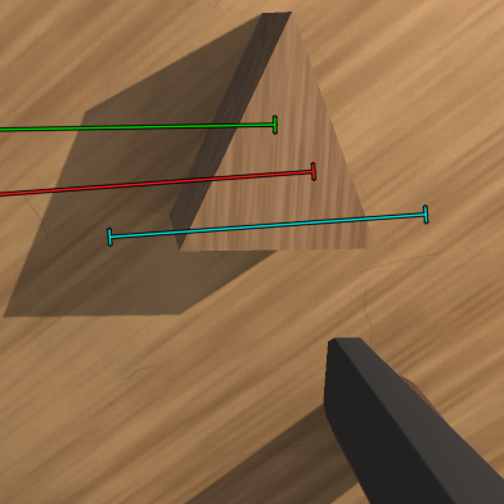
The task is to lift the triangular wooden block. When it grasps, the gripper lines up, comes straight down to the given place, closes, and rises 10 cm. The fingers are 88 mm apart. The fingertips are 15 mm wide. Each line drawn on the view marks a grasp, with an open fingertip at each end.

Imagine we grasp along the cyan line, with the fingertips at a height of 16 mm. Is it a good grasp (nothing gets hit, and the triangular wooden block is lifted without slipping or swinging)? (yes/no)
yes
